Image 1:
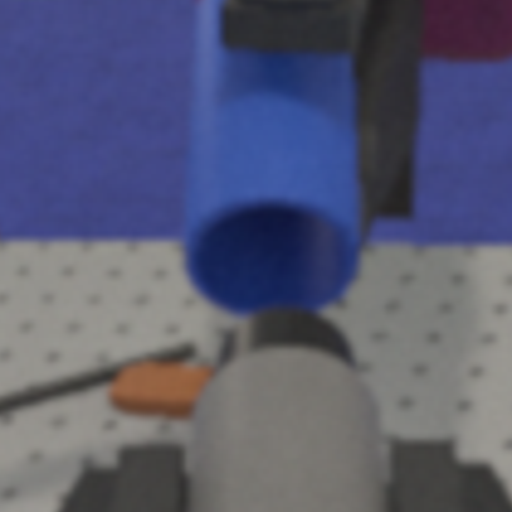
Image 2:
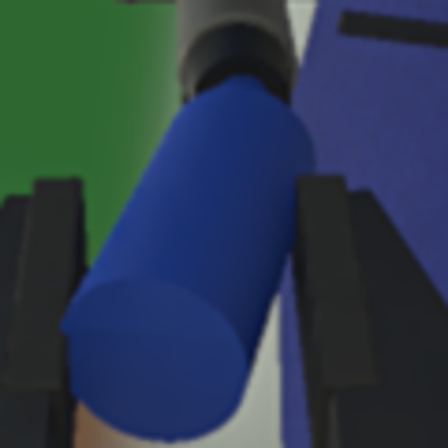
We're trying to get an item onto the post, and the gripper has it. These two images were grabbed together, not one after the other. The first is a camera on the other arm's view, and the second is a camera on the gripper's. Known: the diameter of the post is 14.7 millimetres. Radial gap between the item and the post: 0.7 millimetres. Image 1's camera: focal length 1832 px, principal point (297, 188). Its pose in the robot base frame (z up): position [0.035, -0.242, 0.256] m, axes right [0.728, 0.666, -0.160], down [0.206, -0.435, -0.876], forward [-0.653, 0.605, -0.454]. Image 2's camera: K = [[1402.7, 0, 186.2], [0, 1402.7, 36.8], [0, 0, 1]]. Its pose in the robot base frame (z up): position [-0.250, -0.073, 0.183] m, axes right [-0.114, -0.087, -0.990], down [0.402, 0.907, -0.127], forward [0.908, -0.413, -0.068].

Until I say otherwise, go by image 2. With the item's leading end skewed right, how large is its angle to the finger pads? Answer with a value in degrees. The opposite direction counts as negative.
+14

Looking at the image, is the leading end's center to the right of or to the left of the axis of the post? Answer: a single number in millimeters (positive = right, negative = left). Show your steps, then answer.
Leading end at (240, 155), post at (243, 122)
Gap along the axis ≈ 11.9 mm
Pushed straight on, it lands at (236, 112)
Its miss has a component of 6.1 px left
Scale that way ≈ 7.71 px/mm
Offset = 6.1 / 7.71 = 0.8 mm
Answer: -0.8

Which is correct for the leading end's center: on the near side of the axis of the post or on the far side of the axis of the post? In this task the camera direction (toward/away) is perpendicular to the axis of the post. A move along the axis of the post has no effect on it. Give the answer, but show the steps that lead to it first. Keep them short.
Image 2: leading end at (240, 155), post at (243, 122)
Image 1: leading end at (271, 261), post at (285, 329)
Let g be the gap along the axis, d the offset away from image 2's camera, and s the offset to the right in image 2
s ≈ -0.8 mm
In image 2 it looks 3.9 mm out along the axis: 0.44 g + 0.9 d = 3.9
In image 1 it looks 7.1 mm out along the axis: 0.53 g - 0.08 d - 0.84 s = 7.1
Solving: g = 11.9 mm, d = -1.5 mm
Answer: near side

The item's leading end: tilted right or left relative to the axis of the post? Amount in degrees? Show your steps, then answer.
Leading end at (240, 155)
30 mm back along its center line: (182, 289)
If it were straight, that would be at (253, 291)
The difference has a component of 70.4 px left
At about 9.77 px/mm, that's 70.4 / 9.77 = 7.2 mm
Its rear end leans asin(7.2 / 30) = 14° that way, so its leading end points right
Answer: right, 14 degrees
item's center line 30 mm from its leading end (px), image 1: (272, 85)
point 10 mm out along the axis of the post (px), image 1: (285, 278)
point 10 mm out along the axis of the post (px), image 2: (247, 158)
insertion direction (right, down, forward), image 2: [-0.01, -0.39, 0.92]
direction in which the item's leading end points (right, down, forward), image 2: [0.23, -0.38, 0.89]
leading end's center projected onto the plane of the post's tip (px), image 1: (271, 321)
